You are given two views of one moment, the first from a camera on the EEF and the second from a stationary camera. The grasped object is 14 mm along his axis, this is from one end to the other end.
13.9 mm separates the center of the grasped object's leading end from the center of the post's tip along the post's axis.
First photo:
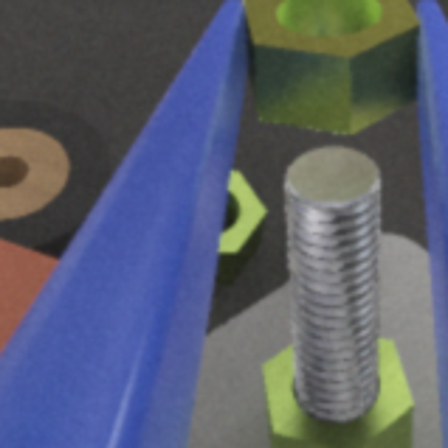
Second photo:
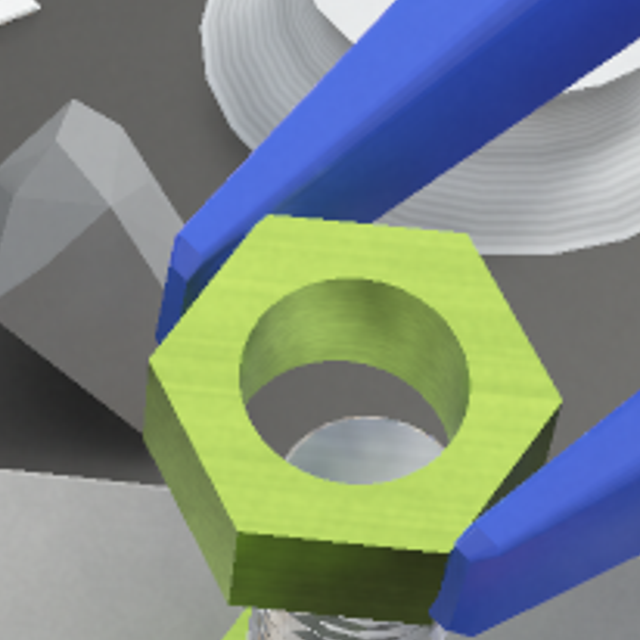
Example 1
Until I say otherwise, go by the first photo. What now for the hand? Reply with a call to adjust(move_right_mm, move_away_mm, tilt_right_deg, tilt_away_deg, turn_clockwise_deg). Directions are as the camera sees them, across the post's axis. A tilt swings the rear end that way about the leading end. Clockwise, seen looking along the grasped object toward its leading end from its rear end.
adjust(-0.1, -5.1, 1, -2, 0)
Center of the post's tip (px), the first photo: x=332, y=173
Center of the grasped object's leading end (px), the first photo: x=331, y=85
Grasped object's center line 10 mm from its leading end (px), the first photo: x=330, y=31
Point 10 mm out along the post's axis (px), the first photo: x=332, y=124
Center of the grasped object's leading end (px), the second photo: x=340, y=459
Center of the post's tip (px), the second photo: x=372, y=501
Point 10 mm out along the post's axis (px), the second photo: x=384, y=442
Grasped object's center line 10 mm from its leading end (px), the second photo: x=350, y=401
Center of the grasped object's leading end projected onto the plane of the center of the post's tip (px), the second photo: x=325, y=540
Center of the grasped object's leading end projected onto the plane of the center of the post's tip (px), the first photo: x=333, y=154

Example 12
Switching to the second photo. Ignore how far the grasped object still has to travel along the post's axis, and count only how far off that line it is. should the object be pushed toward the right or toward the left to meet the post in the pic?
toward the right
